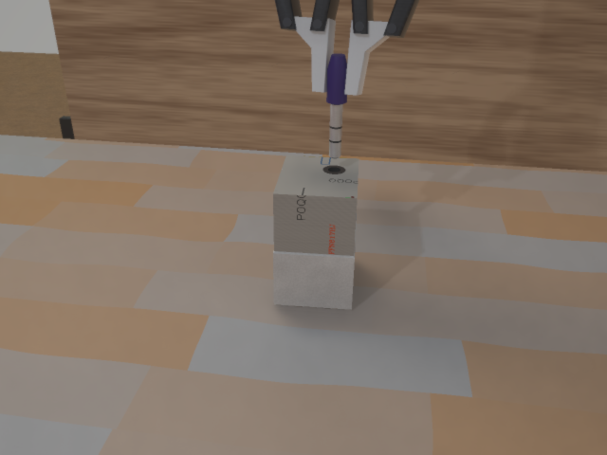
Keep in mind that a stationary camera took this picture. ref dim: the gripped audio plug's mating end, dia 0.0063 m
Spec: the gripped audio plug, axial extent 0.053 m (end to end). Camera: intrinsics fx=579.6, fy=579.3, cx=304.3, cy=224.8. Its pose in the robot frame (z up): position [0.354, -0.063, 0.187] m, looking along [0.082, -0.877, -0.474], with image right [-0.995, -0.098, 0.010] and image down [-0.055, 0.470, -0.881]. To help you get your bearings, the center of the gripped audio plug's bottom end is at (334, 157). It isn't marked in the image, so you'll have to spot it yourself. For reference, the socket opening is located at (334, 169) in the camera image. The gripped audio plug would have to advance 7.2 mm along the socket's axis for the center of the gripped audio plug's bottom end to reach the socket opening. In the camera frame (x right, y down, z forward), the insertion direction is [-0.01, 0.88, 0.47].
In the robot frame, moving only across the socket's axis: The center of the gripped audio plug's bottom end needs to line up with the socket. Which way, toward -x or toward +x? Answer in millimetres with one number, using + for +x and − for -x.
0.0
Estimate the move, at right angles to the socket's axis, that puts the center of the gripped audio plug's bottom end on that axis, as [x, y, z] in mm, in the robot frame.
[0.0, 0.2, 0.0]
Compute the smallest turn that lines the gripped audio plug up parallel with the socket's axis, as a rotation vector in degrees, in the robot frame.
[1, 0, 0]
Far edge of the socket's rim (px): (334, 167)
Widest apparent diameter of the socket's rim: 13 px
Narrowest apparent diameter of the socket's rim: 5 px
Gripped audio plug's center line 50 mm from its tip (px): (338, 61)
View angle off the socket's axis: 67°
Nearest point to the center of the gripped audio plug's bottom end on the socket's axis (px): (334, 157)
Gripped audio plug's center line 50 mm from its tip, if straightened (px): (338, 61)
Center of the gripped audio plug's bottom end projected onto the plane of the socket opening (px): (334, 169)
